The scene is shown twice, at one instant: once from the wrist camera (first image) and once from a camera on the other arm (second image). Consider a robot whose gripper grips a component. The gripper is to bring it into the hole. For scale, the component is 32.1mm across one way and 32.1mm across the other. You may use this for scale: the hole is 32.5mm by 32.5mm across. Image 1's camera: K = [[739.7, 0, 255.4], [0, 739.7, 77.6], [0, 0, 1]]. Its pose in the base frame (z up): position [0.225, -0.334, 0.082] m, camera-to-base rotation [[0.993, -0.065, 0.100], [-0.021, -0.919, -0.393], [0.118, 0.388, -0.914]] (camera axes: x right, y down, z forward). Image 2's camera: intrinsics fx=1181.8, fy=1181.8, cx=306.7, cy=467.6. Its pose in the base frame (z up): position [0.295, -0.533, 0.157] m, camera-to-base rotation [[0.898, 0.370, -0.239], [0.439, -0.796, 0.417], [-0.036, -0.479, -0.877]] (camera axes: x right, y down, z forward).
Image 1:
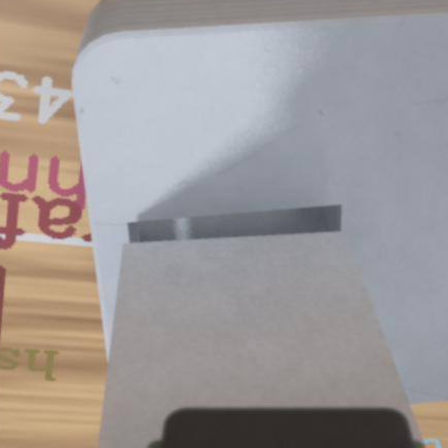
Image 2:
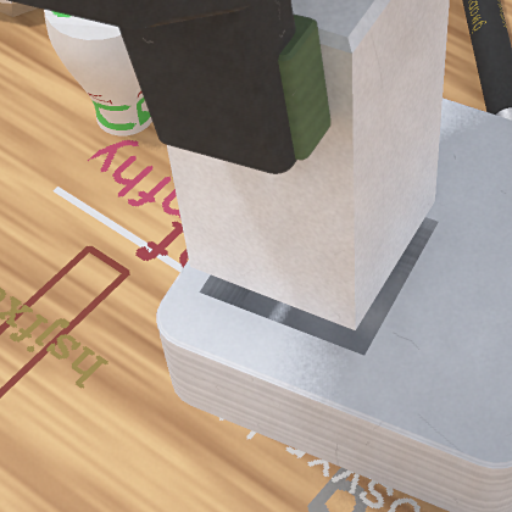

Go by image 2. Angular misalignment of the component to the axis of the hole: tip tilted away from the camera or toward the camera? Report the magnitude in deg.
Toward, 2°

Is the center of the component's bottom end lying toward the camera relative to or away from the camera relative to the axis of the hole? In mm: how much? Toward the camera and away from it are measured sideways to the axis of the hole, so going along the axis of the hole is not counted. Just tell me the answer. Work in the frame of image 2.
Away, 0.3 mm

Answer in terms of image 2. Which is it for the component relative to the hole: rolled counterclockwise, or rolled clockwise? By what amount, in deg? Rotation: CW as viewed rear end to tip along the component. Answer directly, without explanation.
Clockwise, 1°

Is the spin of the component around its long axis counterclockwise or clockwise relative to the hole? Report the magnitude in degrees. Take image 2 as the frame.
Clockwise, 1°

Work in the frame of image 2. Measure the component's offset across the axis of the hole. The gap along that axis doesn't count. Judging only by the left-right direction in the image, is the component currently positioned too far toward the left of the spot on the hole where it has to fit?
Yes

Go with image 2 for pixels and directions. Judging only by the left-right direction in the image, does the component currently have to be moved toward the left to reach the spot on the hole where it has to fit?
No

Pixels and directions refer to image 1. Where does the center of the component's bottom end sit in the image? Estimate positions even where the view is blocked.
(236, 322)

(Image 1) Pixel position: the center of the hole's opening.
(239, 299)

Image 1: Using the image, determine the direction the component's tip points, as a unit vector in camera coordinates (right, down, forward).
[-0.10, -0.36, 0.93]

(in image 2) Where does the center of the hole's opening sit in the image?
(320, 256)

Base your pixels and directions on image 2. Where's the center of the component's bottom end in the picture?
(314, 238)

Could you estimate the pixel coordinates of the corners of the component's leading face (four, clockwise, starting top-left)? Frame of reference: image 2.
(280, 157), (425, 208), (352, 327), (200, 268)

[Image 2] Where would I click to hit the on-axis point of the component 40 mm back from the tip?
(304, 55)

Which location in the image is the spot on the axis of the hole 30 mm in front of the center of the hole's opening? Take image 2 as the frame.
(315, 136)

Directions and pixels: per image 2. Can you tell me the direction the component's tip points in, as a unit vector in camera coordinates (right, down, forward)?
[0.04, 0.51, 0.86]

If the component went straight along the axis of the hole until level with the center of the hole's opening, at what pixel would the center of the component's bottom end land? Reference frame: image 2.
(315, 255)

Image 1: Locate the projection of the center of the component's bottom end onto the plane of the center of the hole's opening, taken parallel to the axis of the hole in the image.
(233, 301)
